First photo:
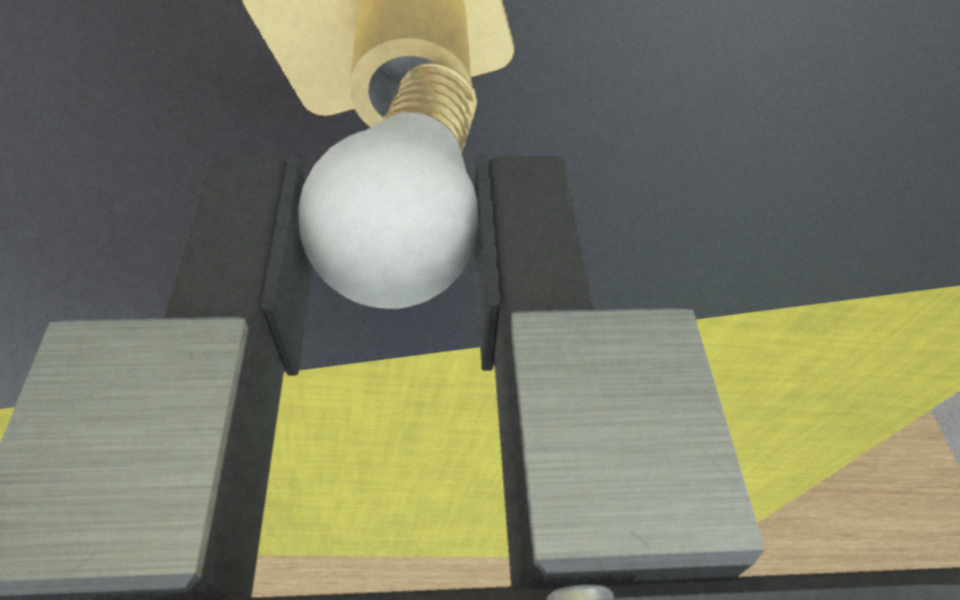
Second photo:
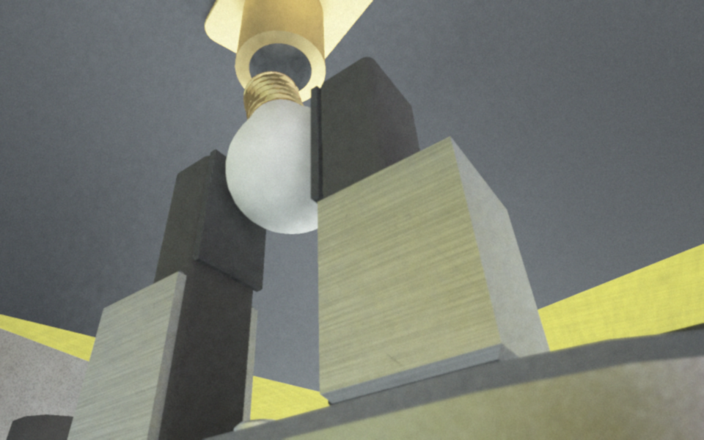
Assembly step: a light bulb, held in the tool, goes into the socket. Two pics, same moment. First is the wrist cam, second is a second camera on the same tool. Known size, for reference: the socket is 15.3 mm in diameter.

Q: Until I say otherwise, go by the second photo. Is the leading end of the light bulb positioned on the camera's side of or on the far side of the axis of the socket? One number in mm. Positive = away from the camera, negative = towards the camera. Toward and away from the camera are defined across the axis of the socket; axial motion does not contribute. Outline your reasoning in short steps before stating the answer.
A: The second photo: leading end at (270, 95), socket at (280, 70)
The first photo: leading end at (439, 96), socket at (411, 93)
Let g be the gap along the axis, d the offset away from the second photo's camera, and s the offset to the right in the second photo
s ≈ -2.0 mm
In the second photo it looks 6.2 mm out along the axis: 0.6 g + 0.8 d + 0.01 s = 6.2
In the first photo it looks 0.3 mm out along the axis: 0.59 g - 0.6 d - 0.54 s = 0.3
Solving: g = 3.7 mm, d = 5.0 mm
So: +5.0
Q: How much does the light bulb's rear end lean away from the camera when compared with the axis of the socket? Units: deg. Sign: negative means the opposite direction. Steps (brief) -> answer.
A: Leading end at (270, 95)
30 mm back along its center line: (291, 169)
If it were straight, that would be at (264, 188)
The difference has a component of 17.2 px towards the camera
At about 3.17 px/mm, that's 17.2 / 3.17 = 5.4 mm
Its rear end leans asin(5.4 / 30) = 10° that way, so its leading end points away from the camera
So: -10
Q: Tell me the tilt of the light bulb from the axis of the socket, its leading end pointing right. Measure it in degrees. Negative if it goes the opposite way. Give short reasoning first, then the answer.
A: Leading end at (270, 95)
30 mm back along its center line: (291, 169)
If it were straight, that would be at (264, 188)
The difference has a component of 25.9 px right
At about 4.86 px/mm, that's 25.9 / 4.86 = 5.3 mm
Its rear end leans asin(5.3 / 30) = 10° that way, so its leading end points left
So: -10
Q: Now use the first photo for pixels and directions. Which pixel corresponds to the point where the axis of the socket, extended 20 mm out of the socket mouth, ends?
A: (410, 169)
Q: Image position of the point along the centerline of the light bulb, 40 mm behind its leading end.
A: (370, 270)
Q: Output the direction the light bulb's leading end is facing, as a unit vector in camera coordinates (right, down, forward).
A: [0.21, -0.77, 0.60]
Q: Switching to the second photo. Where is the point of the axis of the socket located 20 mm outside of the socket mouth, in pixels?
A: (277, 126)
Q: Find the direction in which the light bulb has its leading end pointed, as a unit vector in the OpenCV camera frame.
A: [-0.25, -0.67, 0.70]
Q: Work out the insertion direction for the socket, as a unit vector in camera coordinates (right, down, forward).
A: [-0.05, -0.79, 0.61]
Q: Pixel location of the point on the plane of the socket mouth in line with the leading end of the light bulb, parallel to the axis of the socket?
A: (271, 86)
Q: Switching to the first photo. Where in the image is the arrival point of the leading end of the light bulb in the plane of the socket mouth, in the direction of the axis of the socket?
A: (438, 83)
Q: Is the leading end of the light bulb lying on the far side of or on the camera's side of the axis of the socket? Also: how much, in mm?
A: camera's side, 2.2 mm
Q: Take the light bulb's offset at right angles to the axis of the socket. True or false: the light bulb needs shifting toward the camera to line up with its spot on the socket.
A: False
